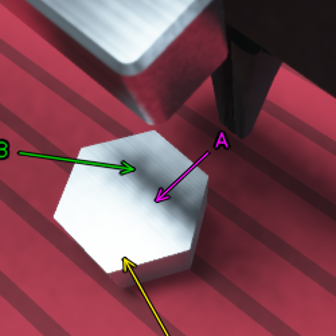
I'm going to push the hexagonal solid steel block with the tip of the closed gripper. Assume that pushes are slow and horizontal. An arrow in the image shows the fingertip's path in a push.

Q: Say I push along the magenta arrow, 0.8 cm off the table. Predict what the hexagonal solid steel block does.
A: It slides along with almost no turn.
